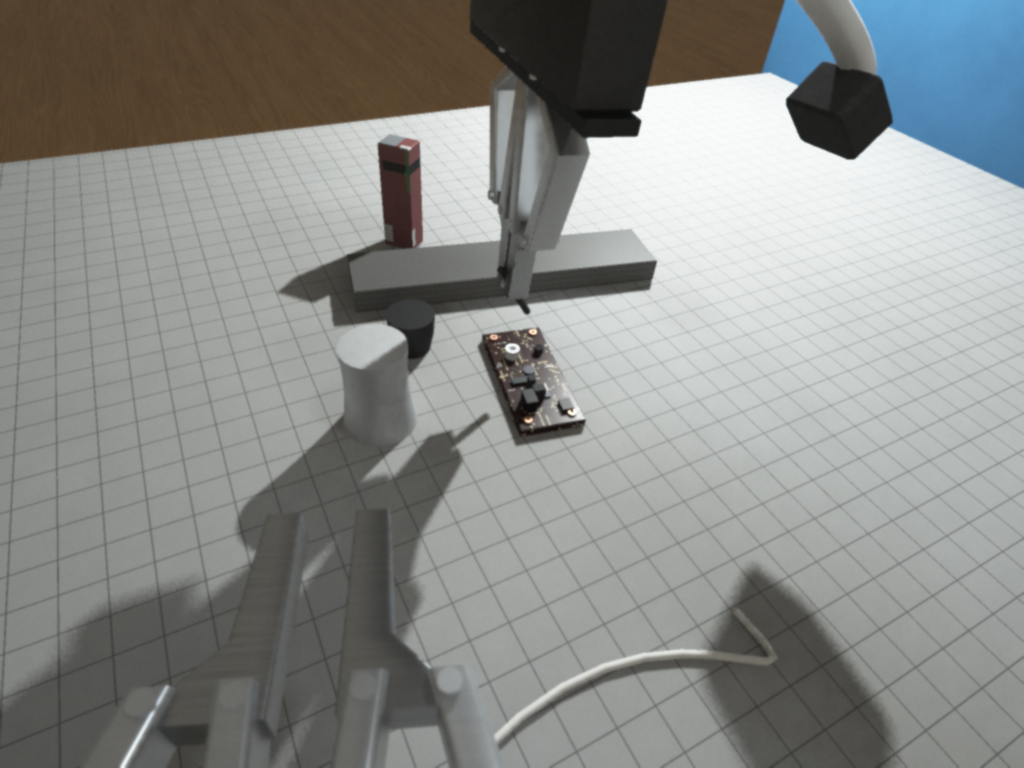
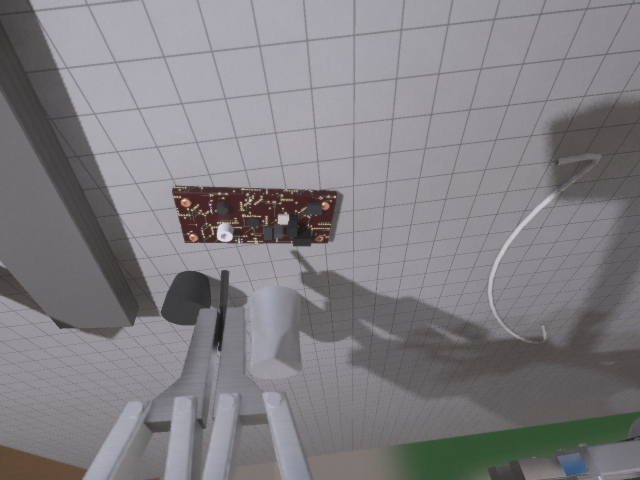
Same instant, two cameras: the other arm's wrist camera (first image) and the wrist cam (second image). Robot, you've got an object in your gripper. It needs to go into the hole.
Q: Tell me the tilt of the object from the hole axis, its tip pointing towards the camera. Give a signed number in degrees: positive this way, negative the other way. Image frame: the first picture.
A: -11

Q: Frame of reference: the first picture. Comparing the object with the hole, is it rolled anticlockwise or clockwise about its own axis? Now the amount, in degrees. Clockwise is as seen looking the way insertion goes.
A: Hard to tell from this view: somewhere between 26° clockwise and 8° anticlockwise. I'd look again from closer, or from another side.

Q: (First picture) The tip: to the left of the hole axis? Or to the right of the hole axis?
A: Right

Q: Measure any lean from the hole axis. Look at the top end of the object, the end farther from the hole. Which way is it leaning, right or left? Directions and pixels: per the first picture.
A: Left

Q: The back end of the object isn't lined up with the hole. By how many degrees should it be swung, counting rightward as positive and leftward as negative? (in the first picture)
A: +28°
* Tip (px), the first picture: (527, 312)
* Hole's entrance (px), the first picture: (512, 348)
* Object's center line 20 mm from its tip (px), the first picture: (511, 286)
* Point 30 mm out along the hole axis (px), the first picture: (516, 303)
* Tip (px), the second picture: (225, 270)
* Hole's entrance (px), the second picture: (224, 236)
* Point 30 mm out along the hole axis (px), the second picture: (218, 286)
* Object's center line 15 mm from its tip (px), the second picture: (224, 305)
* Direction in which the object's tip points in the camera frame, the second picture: [-0.03, -0.97, 0.22]
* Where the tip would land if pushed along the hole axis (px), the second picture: (229, 228)
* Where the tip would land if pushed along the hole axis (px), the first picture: (523, 350)

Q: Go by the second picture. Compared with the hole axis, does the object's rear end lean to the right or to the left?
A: Right

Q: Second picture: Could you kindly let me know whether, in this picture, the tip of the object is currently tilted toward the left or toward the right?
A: The tip is tilted toward the left.
